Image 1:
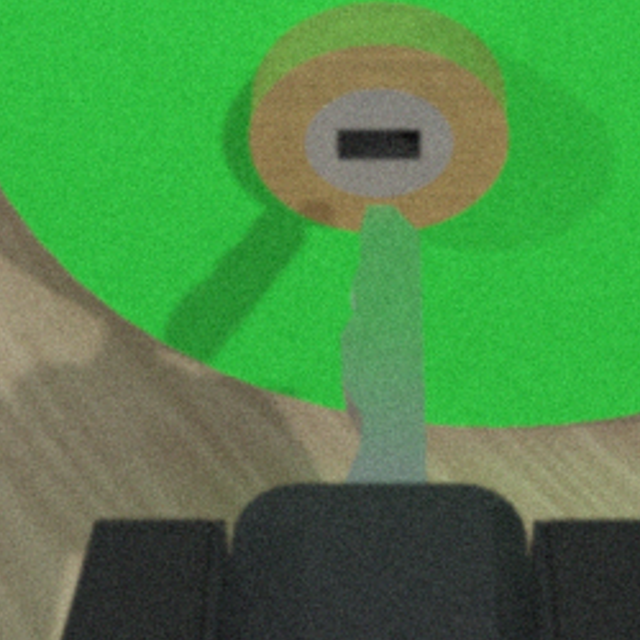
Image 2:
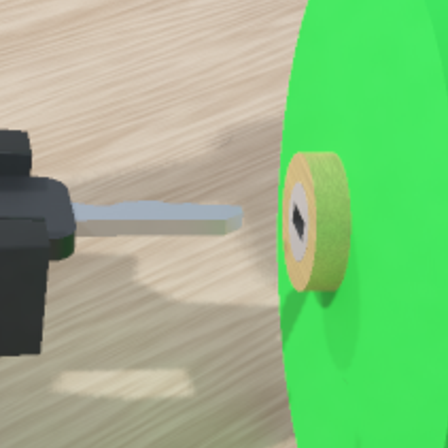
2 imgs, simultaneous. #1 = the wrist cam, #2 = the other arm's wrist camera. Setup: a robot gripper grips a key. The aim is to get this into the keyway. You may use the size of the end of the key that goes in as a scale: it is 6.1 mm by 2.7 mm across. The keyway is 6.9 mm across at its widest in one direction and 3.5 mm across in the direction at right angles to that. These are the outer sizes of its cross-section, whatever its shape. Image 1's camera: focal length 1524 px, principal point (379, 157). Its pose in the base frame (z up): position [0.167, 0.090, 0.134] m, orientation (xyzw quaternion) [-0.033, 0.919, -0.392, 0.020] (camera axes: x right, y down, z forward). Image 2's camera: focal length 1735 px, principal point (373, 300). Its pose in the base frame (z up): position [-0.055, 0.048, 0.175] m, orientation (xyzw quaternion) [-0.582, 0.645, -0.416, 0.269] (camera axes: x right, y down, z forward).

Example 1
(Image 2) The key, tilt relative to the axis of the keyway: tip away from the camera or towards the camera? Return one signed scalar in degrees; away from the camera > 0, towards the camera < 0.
0
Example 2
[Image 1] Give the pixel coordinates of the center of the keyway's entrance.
(379, 144)
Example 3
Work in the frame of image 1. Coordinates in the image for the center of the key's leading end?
(379, 216)
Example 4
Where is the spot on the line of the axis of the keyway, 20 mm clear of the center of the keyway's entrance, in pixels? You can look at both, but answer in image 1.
(379, 333)
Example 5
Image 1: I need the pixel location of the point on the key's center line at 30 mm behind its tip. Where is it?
(379, 559)
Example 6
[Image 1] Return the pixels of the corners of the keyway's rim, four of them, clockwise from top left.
(336, 129), (421, 128), (421, 159), (337, 160)
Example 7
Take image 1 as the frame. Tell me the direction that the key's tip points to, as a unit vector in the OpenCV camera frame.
[0.00, -0.69, 0.72]
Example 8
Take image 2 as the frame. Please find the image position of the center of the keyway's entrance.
(298, 222)
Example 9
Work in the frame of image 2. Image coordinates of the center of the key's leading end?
(241, 217)
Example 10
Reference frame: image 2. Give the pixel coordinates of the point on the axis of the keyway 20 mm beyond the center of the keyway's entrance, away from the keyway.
(169, 222)
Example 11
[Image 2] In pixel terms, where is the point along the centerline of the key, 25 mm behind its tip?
(75, 217)
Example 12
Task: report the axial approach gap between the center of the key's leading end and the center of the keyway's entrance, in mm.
9.1 mm
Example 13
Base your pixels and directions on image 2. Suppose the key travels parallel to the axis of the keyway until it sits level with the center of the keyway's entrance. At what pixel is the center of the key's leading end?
(299, 216)
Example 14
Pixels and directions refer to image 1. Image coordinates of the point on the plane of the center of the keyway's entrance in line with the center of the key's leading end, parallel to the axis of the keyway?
(379, 136)
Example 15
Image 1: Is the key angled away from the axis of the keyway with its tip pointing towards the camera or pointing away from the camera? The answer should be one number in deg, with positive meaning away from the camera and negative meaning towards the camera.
0
